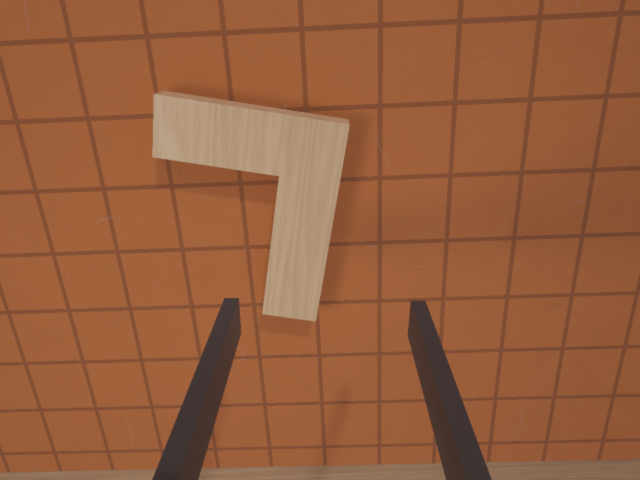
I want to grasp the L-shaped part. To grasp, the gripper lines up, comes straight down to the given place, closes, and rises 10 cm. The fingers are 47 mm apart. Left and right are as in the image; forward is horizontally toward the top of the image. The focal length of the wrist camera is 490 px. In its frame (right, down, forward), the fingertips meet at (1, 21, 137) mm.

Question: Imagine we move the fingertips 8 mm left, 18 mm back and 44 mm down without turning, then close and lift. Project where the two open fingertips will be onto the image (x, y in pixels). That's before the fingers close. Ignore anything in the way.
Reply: (242, 293) and (367, 294)

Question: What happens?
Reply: It's held firmly, and lifts cleanly.

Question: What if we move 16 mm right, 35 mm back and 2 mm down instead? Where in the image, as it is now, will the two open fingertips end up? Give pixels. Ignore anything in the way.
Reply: (299, 409) and (450, 411)

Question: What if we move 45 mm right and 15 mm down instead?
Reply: (395, 290) and (549, 292)
